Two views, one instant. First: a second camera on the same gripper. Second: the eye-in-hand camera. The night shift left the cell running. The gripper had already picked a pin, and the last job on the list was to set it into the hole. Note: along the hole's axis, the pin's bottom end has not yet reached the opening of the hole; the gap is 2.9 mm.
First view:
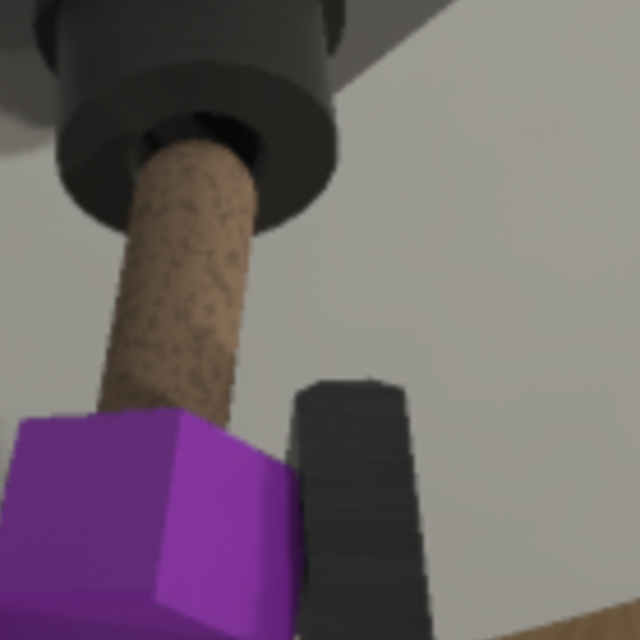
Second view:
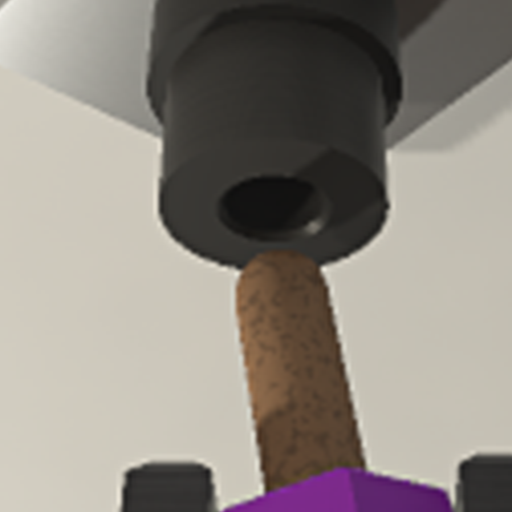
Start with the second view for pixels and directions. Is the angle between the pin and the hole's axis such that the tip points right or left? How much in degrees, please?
left, 9°
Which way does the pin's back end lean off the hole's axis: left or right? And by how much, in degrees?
right, 9°
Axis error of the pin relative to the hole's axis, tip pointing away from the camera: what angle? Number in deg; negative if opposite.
2
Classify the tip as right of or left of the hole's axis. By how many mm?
right, 0.1 mm
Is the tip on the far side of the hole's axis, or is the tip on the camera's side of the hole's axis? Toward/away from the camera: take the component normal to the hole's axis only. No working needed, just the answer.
far side
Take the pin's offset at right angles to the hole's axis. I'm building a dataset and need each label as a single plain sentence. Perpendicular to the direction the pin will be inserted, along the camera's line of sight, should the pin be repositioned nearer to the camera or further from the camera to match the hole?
It should be repositioned nearer to the camera.
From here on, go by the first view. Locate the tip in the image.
[201, 154]
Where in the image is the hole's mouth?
[198, 159]
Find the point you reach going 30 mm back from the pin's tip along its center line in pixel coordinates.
[146, 525]
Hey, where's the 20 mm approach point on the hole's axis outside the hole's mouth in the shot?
[210, 383]
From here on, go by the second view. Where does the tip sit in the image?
[274, 259]
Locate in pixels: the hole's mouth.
[274, 210]
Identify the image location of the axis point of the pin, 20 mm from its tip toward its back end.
[310, 449]
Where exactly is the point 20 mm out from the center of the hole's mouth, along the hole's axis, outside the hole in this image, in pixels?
[271, 404]
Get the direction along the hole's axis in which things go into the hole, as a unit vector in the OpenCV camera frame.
[-0.03, -0.77, 0.63]
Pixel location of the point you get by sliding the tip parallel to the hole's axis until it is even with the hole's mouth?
[275, 233]
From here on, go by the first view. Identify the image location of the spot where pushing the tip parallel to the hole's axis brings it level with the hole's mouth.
[199, 124]
